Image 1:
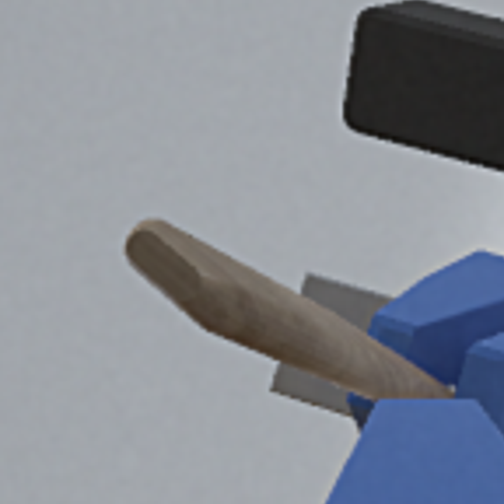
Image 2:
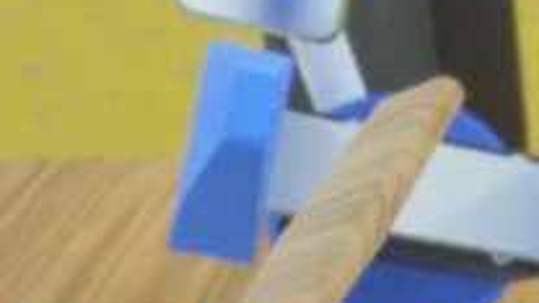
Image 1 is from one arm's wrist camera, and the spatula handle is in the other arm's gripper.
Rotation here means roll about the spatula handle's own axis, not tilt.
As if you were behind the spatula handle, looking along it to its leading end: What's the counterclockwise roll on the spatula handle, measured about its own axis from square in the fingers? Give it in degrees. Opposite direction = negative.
21.7
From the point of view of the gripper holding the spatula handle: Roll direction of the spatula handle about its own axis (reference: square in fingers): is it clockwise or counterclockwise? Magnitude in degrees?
counterclockwise, 21.7°
